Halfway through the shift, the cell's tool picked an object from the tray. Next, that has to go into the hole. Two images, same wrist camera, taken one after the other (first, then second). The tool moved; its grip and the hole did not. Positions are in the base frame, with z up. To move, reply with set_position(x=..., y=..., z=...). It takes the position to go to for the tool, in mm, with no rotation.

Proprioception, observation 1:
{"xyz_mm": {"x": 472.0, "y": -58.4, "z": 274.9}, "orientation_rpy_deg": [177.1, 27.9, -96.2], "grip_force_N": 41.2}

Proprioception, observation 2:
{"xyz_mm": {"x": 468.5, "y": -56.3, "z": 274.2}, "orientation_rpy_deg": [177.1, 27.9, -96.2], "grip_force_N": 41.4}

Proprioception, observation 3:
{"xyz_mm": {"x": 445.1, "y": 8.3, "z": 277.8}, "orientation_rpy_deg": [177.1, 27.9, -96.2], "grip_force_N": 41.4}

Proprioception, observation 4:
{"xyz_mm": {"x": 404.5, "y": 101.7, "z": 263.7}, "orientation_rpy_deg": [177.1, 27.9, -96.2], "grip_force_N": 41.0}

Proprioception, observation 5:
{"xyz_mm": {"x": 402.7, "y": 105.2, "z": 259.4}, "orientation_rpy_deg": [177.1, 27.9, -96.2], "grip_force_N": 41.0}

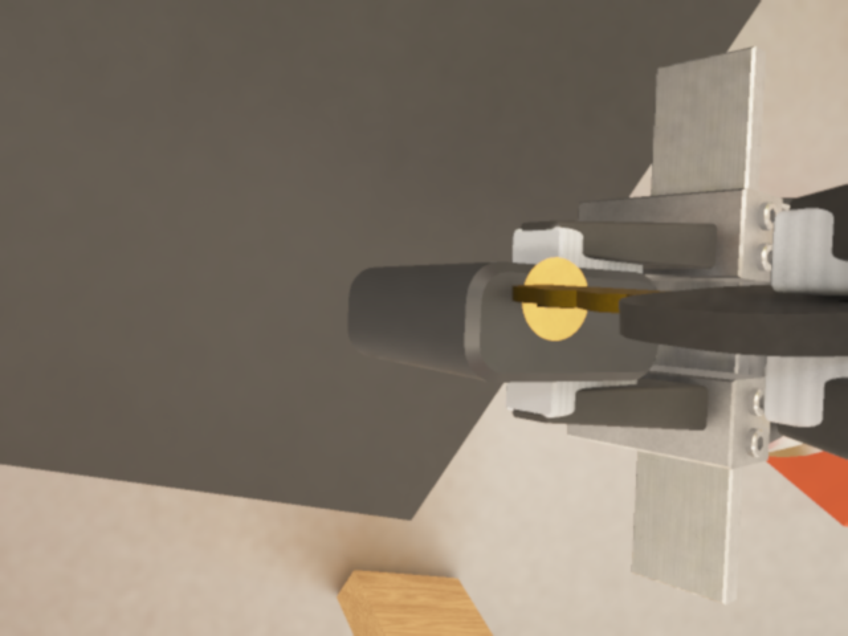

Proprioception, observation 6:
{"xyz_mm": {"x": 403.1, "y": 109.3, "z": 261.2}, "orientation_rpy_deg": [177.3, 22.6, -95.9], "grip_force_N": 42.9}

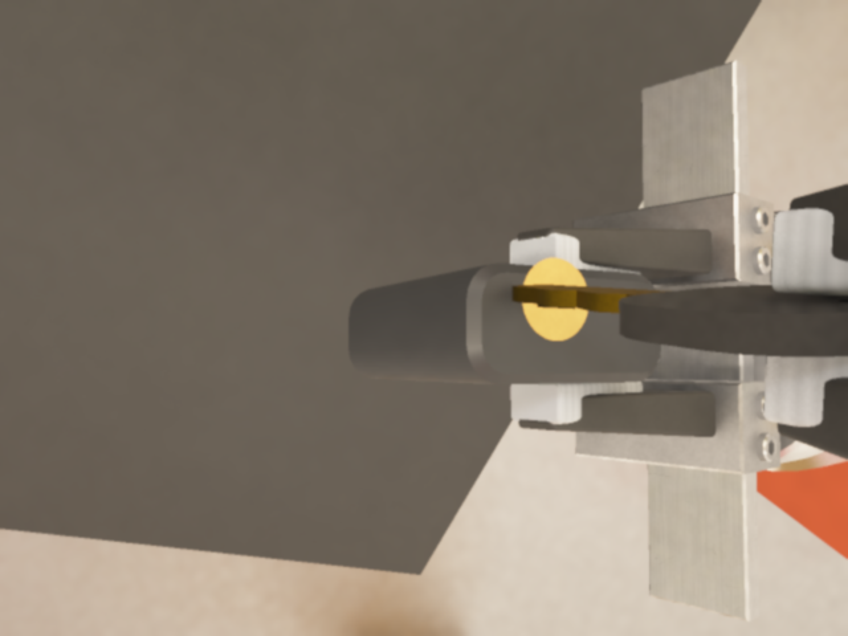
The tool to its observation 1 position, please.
set_position(x=472.0, y=-58.4, z=274.9)
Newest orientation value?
[177.3, 22.6, -95.9]
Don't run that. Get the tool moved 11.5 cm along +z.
set_position(x=403.1, y=109.3, z=376.2)
